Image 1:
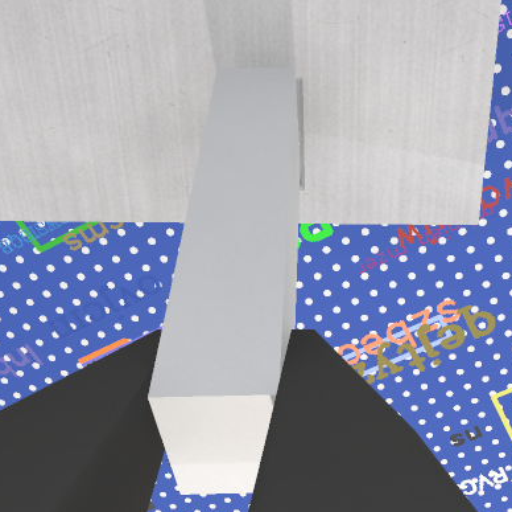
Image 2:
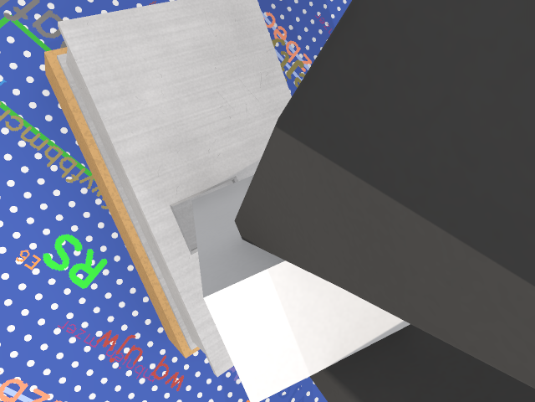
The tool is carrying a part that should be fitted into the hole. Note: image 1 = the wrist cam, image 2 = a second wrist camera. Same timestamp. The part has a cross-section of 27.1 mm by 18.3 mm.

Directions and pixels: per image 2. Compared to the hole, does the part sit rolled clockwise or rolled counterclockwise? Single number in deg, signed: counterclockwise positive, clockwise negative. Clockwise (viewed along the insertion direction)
1

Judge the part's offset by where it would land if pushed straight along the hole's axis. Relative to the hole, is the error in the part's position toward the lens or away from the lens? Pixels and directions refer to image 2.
Away from the lens

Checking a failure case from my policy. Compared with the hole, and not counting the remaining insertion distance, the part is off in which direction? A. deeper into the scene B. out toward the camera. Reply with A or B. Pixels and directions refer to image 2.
A

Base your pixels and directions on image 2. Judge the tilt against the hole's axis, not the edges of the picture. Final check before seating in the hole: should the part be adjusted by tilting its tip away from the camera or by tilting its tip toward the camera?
It should be adjusted by tilting its tip 16° toward the camera.

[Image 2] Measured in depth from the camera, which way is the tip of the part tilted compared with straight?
Away from the camera

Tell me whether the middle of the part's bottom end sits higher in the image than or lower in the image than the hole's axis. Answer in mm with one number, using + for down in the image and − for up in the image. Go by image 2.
-2

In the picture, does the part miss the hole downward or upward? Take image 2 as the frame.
It misses upward in the picture.

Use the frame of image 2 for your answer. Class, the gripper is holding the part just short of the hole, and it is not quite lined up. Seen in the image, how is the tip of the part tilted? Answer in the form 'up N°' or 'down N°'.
up 9°

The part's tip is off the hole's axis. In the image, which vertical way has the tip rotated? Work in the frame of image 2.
Up
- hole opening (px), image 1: [264, 135]
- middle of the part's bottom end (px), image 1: [261, 118]
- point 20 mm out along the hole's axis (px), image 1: [255, 155]
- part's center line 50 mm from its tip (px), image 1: [246, 252]
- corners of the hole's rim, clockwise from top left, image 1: [225, 81], [298, 81], [301, 186], [232, 186]
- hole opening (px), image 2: [214, 214]
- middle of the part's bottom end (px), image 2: [234, 208]
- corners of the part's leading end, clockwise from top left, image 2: [191, 200], [258, 173], [275, 216], [210, 244]
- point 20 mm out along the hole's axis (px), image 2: [235, 215]
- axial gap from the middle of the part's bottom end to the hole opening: 7 mm
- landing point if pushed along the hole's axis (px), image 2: [227, 208]
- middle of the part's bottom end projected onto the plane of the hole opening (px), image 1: [264, 112]

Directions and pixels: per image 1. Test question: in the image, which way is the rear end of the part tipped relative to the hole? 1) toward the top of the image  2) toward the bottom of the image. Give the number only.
2

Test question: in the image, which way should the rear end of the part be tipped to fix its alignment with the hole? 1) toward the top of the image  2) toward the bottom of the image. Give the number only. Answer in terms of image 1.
1
